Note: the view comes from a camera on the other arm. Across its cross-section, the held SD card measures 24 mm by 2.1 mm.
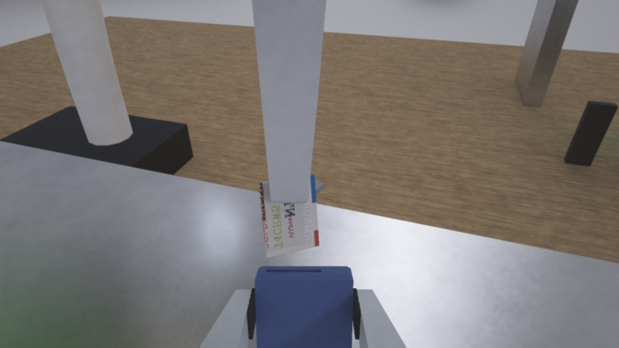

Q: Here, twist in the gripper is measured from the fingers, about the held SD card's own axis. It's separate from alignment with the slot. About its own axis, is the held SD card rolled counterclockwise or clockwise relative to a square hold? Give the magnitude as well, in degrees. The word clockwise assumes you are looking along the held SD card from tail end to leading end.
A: counterclockwise, 24.7 deg
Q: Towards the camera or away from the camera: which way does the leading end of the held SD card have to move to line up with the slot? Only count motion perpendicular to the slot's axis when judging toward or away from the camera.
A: away
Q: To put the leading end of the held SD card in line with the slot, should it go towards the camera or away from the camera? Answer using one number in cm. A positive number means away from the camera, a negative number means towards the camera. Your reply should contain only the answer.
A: 0.58
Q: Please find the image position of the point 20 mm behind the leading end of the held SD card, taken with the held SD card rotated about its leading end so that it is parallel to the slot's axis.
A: (292, 206)
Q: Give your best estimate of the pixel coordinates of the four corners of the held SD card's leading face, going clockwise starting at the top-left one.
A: (265, 256), (317, 244), (319, 245), (267, 258)
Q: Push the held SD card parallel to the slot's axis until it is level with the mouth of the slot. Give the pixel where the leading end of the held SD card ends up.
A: (293, 276)
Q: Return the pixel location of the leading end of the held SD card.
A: (293, 251)
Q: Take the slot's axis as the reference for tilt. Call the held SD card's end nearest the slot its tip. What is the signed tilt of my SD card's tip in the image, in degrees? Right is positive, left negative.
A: 3.8°
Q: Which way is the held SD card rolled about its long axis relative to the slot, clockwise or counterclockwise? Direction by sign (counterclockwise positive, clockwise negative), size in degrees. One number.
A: 24.7
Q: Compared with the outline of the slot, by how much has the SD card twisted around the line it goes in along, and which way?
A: Anticlockwise, 24.7°.
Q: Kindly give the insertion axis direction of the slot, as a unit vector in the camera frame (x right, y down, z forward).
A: [0.00, 0.98, 0.20]
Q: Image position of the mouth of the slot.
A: (293, 270)
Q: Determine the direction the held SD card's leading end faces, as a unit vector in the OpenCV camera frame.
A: [0.07, 0.98, 0.19]
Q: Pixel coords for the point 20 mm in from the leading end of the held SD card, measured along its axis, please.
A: (289, 206)
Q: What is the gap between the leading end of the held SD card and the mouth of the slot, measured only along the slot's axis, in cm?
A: 1.18 cm
